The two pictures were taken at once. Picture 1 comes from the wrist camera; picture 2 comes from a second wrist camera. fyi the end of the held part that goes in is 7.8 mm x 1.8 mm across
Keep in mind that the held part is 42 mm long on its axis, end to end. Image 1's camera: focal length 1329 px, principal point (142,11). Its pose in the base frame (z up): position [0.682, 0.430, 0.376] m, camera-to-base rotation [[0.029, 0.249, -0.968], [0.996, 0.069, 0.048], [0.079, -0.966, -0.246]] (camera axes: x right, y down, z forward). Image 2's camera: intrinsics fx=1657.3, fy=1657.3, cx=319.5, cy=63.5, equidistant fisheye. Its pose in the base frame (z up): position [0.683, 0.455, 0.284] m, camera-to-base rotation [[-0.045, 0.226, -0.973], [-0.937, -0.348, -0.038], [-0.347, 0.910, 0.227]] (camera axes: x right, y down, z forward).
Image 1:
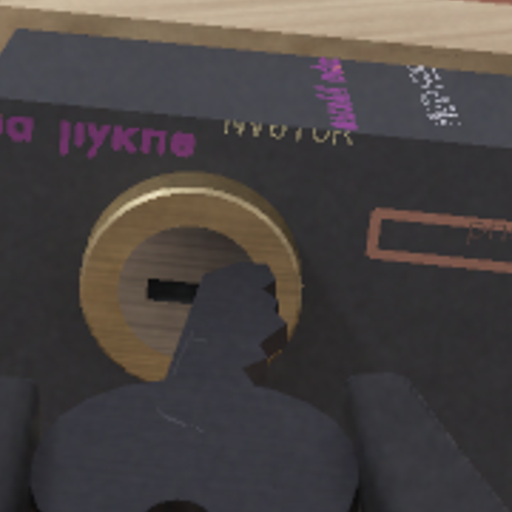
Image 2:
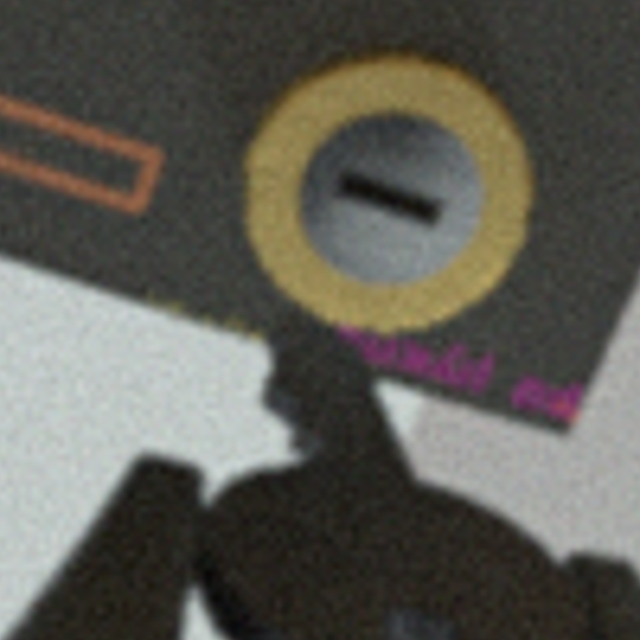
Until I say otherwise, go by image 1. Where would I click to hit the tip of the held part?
(253,272)

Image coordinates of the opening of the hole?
(190,293)

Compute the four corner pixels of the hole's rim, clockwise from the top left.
(148,278), (234,287), (232,308), (146,299)

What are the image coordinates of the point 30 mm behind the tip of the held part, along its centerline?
(197,469)

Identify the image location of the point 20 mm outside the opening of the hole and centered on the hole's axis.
(181,404)

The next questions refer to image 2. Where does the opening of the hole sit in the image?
(390,199)

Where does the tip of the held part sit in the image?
(293,326)

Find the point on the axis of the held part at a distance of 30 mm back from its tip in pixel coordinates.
(383,571)

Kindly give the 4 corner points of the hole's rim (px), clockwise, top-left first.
(343,168), (447,203), (435,229), (332,195)

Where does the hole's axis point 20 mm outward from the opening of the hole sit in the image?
(418,306)

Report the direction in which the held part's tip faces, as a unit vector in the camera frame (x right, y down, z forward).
[-0.17, -0.29, 0.94]

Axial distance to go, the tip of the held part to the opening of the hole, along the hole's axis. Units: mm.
10.5 mm

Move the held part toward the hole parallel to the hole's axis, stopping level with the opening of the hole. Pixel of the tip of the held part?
(288,268)

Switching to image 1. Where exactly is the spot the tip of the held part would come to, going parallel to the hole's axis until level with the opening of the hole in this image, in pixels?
(252,224)

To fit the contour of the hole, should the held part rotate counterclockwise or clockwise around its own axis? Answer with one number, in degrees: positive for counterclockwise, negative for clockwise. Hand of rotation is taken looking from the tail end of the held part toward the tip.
-6

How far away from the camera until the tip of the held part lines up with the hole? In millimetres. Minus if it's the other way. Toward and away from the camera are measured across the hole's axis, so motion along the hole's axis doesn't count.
7.3

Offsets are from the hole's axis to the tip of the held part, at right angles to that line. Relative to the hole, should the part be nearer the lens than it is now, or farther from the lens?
Farther
